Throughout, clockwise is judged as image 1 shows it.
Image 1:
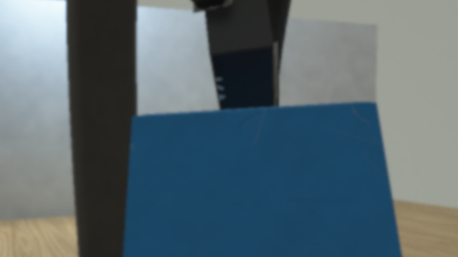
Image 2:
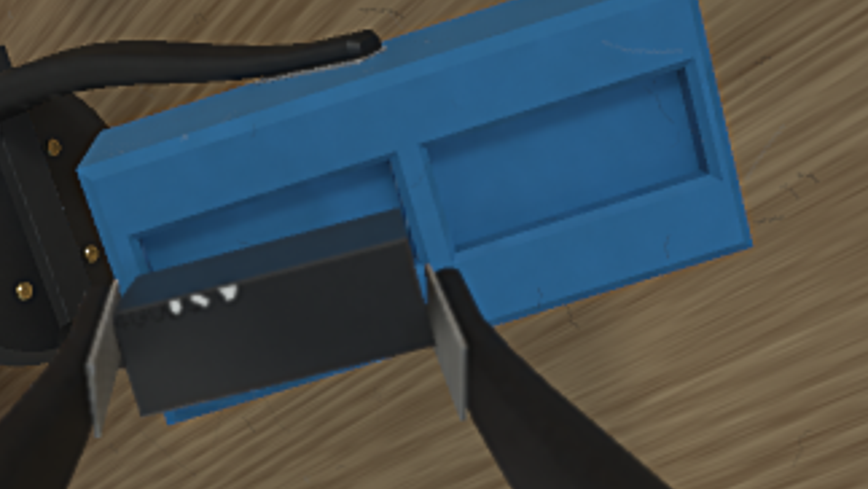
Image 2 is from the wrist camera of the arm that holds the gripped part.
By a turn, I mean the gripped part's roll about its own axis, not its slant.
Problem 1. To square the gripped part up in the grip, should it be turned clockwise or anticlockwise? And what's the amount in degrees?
anticlockwise, 13°
